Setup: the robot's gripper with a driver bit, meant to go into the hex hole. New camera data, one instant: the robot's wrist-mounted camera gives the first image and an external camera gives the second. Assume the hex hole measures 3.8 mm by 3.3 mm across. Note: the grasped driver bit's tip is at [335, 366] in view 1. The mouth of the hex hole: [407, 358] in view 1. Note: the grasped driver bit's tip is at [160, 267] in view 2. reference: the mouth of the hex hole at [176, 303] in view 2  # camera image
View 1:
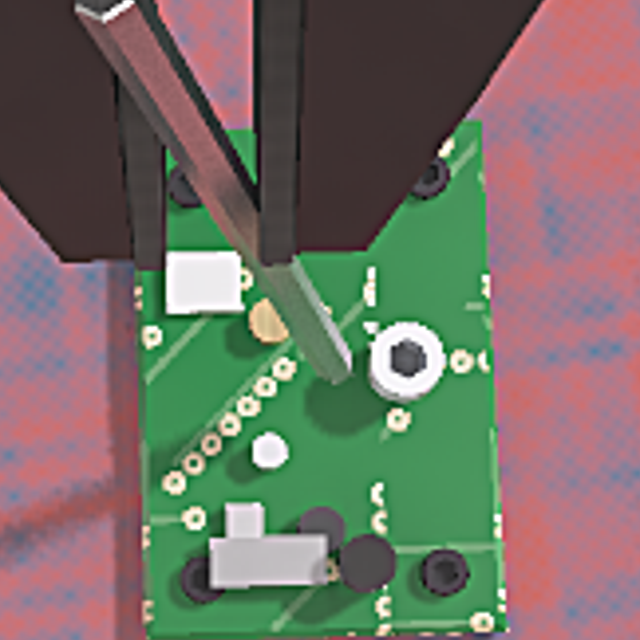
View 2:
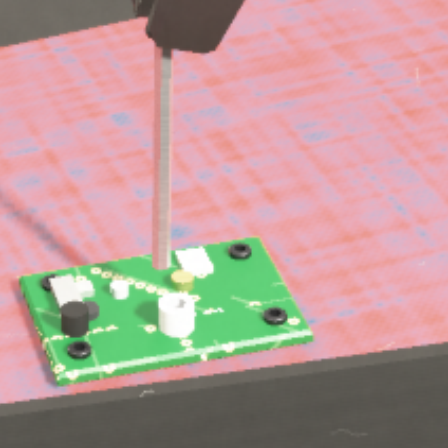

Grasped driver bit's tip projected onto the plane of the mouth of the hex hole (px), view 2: [161, 283]
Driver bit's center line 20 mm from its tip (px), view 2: [162, 165]
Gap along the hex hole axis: 3.6 mm
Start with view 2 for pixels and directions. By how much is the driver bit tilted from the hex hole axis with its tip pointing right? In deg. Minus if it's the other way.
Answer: -2.2
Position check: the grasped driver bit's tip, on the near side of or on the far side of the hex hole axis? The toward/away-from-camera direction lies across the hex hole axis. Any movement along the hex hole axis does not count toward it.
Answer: Far side
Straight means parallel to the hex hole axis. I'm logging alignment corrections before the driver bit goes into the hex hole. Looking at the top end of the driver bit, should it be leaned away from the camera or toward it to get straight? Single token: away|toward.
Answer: toward
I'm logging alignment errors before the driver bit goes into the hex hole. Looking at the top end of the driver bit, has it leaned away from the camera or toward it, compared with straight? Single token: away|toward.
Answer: away
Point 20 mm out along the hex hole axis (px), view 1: [429, 320]
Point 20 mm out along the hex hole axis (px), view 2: [174, 211]
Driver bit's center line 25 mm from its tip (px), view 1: [289, 292]
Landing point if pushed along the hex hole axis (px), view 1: [333, 372]
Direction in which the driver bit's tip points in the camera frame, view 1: [0.24, 0.19, 0.95]
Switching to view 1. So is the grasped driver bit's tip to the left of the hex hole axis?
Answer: Yes
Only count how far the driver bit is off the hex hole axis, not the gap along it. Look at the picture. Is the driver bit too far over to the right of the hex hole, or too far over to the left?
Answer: left
